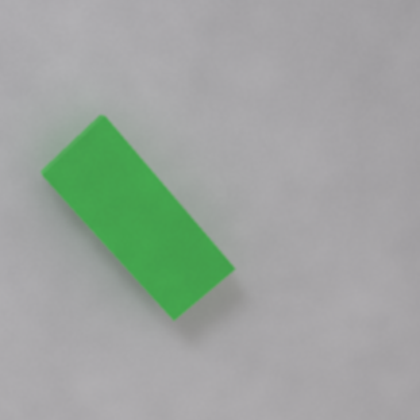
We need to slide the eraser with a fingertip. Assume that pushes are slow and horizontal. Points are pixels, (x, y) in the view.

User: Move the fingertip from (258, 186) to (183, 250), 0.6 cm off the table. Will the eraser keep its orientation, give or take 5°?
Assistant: No.
